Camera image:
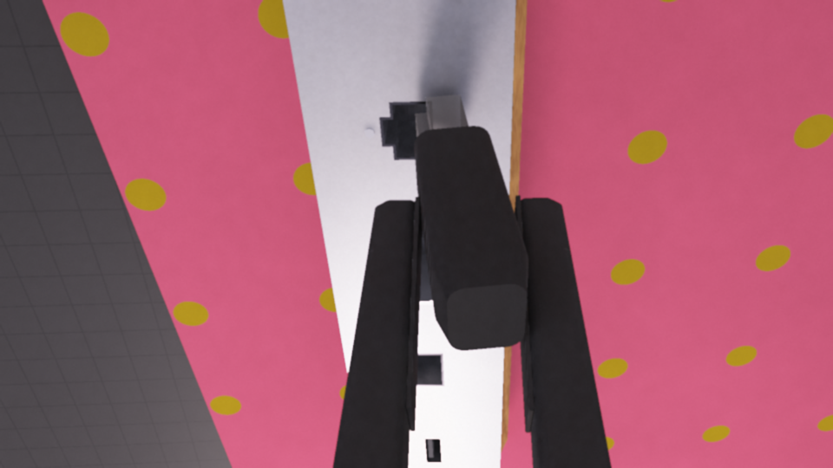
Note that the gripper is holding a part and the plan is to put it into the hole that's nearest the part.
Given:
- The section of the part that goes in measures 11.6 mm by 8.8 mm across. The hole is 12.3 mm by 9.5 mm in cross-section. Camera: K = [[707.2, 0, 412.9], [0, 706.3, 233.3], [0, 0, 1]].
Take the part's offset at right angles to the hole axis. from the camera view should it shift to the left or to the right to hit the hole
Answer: to the left

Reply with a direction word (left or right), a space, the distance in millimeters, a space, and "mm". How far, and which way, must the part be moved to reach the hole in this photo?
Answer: left 6.1 mm

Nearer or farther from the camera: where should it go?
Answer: farther

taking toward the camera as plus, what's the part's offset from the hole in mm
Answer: +3.7 mm

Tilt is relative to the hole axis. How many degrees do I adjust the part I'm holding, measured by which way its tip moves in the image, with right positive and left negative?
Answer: 7°

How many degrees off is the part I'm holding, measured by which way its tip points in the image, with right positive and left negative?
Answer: -7°
